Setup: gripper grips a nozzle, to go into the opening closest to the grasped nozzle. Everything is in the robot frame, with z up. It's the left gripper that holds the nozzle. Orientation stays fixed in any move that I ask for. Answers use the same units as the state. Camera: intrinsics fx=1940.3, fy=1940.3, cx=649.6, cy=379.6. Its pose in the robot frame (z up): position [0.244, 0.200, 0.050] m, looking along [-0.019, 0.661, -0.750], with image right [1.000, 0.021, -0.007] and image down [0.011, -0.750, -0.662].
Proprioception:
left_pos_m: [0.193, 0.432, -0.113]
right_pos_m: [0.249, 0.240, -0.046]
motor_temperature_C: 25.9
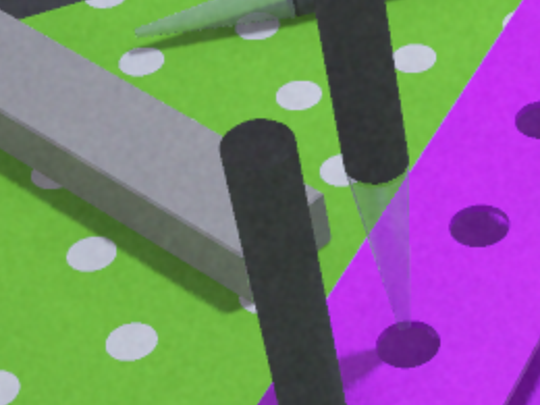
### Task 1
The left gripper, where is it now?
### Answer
[0.193, 0.432, -0.113]
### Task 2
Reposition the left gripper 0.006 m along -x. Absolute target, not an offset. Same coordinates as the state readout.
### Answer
[0.187, 0.432, -0.113]
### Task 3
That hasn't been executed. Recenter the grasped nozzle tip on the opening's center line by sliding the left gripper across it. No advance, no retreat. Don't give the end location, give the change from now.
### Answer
[0.000, -0.001, 0.000]
